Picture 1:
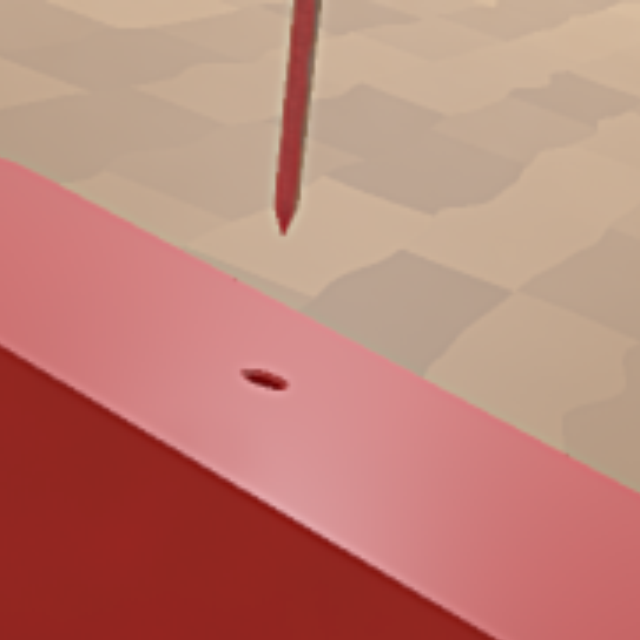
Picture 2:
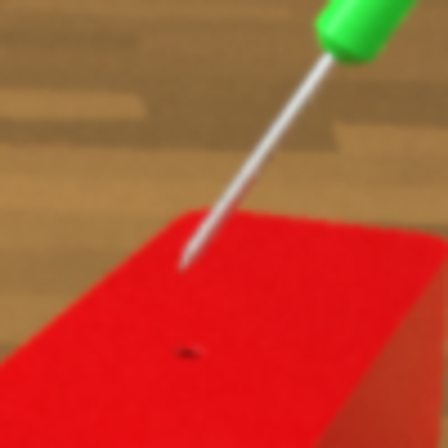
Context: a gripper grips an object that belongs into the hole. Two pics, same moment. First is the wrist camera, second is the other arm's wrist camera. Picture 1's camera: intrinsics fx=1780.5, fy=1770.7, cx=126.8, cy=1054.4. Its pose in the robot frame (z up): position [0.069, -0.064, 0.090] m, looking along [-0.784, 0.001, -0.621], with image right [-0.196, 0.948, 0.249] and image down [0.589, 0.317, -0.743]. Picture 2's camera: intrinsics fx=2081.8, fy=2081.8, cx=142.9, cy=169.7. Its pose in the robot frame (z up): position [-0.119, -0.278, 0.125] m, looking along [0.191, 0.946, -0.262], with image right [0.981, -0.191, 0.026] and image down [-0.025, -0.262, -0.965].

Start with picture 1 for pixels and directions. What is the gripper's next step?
Tilt the object's back end 8 deg to the right and 32 deg away from the viewer, pivoting on its tip. Shift the object 2 mm to the right and 2 mm toward the viewer. Then slide it straight in.
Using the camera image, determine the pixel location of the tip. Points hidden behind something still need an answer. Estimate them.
x=283, y=235
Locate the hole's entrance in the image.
x=265, y=379
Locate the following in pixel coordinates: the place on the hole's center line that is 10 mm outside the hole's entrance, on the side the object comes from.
x=305, y=246
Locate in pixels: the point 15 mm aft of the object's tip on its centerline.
x=301, y=58
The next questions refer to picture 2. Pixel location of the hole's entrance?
x=189, y=352
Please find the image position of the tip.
x=179, y=272
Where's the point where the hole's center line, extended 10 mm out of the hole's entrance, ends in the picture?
x=192, y=264
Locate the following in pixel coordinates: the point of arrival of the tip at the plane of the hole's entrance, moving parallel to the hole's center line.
x=176, y=359
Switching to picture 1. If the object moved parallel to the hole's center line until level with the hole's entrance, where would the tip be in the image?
x=244, y=364
